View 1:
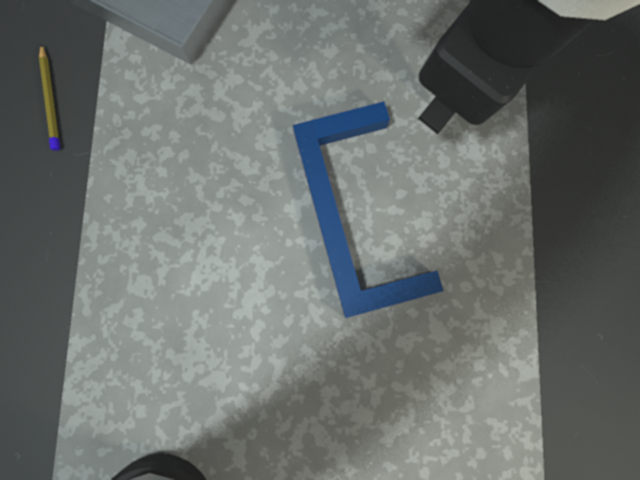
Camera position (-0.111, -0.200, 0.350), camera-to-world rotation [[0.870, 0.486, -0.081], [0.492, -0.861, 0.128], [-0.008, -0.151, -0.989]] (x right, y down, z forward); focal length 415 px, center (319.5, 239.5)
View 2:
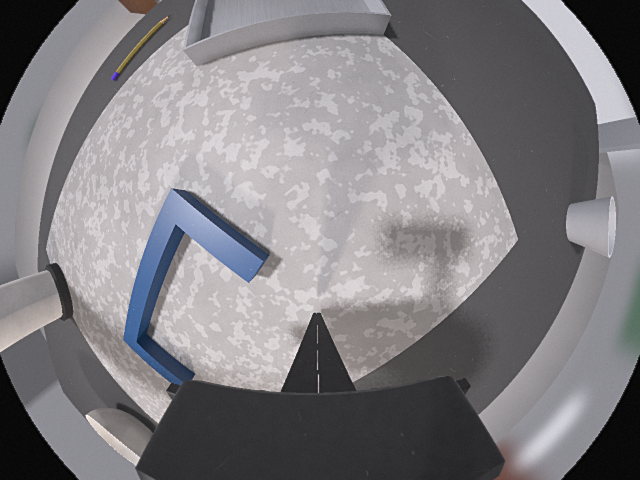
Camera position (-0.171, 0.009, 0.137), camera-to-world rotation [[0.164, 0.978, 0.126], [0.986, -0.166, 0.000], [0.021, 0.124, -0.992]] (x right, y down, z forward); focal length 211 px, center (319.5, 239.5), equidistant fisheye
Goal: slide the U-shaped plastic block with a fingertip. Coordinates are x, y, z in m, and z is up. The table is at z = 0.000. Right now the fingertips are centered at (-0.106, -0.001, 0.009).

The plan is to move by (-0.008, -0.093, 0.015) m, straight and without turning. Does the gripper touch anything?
No

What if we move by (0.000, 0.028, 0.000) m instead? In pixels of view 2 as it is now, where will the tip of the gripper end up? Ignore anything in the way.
(357, 307)

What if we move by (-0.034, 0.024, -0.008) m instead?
(343, 258)
